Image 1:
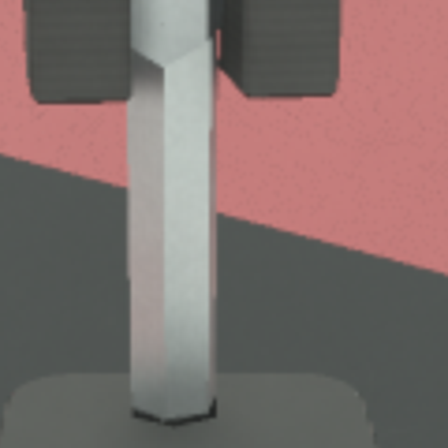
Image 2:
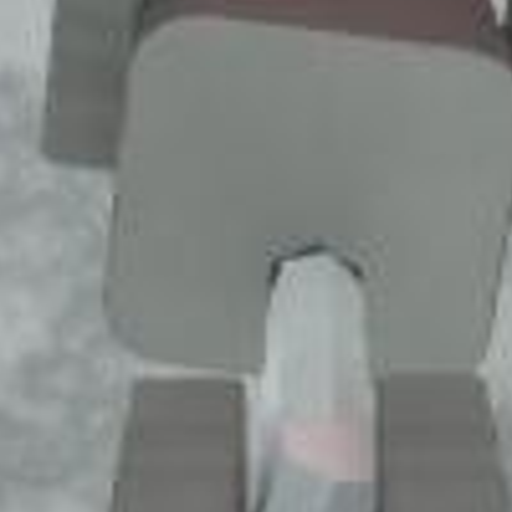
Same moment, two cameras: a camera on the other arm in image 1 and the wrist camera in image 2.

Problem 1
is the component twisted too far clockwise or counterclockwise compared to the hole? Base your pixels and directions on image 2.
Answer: clockwise
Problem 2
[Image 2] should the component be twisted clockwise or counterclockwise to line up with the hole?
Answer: counterclockwise
